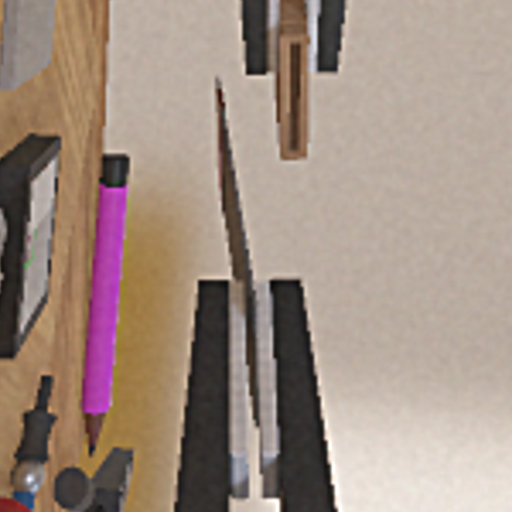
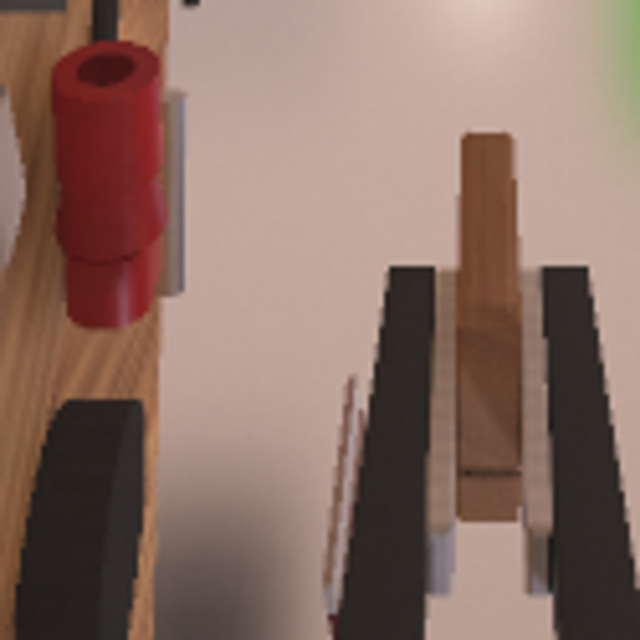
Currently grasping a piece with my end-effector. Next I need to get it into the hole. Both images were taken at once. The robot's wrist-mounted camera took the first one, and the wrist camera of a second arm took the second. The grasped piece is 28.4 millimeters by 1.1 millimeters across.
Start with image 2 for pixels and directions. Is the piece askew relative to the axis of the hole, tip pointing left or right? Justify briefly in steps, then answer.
Tip at (340, 470)
10 mm back along its center line: (352, 538)
If it were straight, that would be at (342, 542)
The difference has a component of 10.2 px right
At about 8.52 px/mm, that's 10.2 / 8.52 = 1.2 mm
Its back end leans asin(1.2 / 10) = 7° that way, so its tip points left
=> Left
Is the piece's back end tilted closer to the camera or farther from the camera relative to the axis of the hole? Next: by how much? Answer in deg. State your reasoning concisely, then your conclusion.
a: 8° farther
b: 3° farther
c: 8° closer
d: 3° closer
Tip at (340, 470)
10 mm back along its center line: (352, 538)
If it were straight, that would be at (342, 542)
The difference has a component of 3.6 px farther from the camera
At about 7.25 px/mm, that's 3.6 / 7.25 = 0.5 mm
Its back end leans asin(0.5 / 10) = 3° that way, so its tip points closer to the camera
=> b
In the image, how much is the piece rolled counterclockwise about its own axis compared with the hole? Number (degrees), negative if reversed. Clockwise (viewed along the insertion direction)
0
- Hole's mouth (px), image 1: (294, 99)
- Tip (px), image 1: (218, 129)
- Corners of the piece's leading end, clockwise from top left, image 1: (214, 76), (219, 76), (222, 178), (217, 179)
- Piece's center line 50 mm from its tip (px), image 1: (250, 331)
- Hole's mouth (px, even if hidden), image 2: (488, 396)
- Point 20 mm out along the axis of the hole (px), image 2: (487, 543)
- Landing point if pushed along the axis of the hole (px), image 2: (338, 395)
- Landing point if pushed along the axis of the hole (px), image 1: (219, 101)
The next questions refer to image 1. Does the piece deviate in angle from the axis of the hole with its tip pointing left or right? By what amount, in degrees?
Left, 7°
